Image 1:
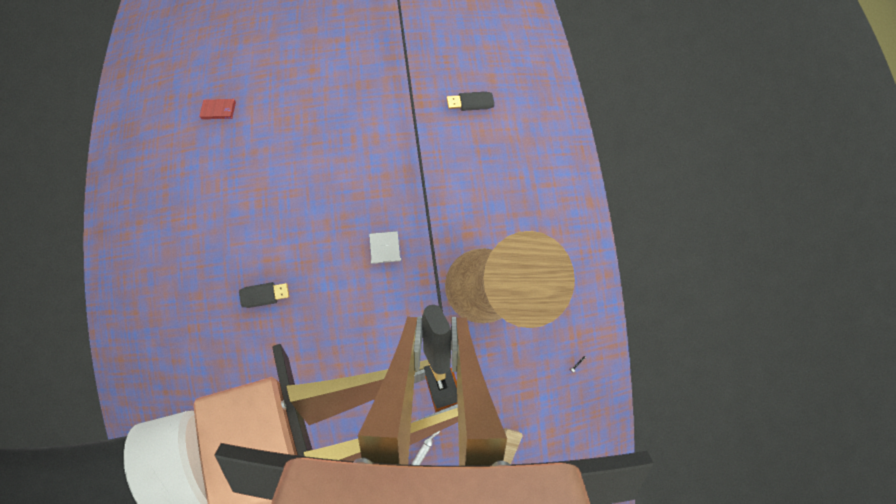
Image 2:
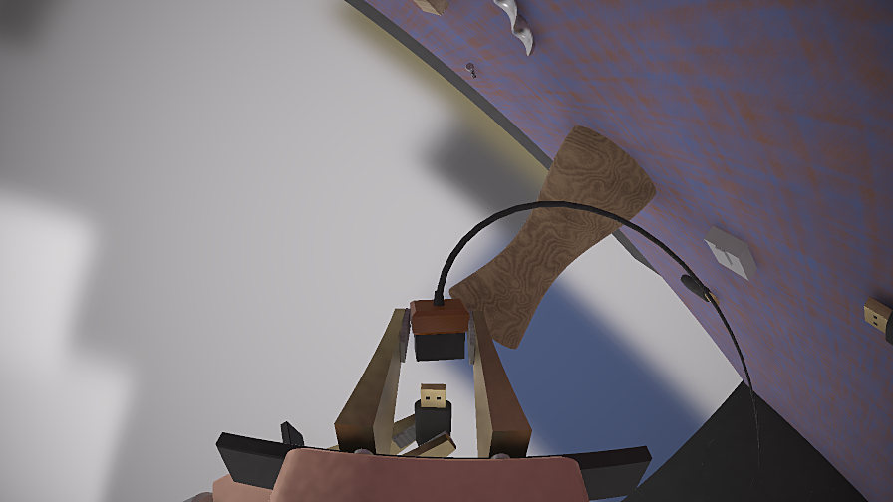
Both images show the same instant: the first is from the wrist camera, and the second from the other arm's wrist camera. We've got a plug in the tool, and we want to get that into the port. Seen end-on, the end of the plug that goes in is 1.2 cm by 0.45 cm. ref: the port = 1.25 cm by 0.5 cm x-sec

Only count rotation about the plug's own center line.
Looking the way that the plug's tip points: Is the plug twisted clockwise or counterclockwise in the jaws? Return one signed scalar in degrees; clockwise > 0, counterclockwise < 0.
-24
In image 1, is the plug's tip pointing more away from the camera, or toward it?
away
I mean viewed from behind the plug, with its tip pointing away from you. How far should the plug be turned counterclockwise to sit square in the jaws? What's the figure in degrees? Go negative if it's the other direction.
-24
